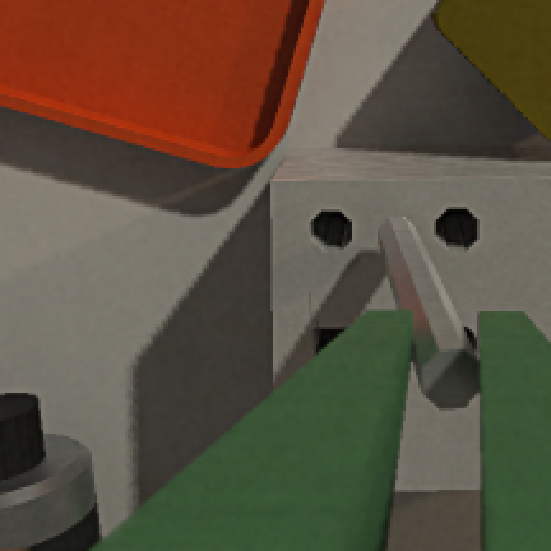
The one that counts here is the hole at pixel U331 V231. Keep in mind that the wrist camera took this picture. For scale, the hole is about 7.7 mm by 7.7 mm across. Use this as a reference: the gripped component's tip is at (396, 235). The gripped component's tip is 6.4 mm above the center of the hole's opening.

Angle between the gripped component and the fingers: 9 deg
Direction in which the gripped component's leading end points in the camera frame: [-0.13, -0.08, 0.99]
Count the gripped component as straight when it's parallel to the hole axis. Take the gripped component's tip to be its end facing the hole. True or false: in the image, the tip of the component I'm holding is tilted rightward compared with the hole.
False
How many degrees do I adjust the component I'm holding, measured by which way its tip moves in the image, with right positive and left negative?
5°
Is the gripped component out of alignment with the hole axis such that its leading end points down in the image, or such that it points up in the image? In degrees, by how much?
0 deg
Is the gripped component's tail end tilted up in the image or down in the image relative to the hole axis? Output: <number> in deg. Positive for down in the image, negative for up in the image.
0
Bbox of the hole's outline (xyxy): [310, 210, 352, 251]
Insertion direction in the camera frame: [-0.05, -0.08, 1.00]
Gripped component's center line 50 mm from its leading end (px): (428, 317)
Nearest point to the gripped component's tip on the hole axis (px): (329, 238)
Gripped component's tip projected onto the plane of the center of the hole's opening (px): (396, 228)
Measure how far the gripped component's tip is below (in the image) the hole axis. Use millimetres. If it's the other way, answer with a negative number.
-0.4
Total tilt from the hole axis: 5 deg
